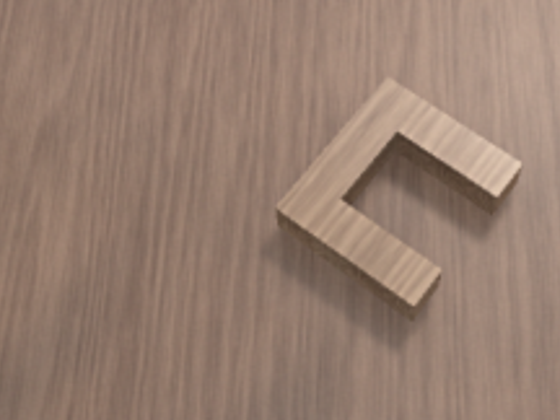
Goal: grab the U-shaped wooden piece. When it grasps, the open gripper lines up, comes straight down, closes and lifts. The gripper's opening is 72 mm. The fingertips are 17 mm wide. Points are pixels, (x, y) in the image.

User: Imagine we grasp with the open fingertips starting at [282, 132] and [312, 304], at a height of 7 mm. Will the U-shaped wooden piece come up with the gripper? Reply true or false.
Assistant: false
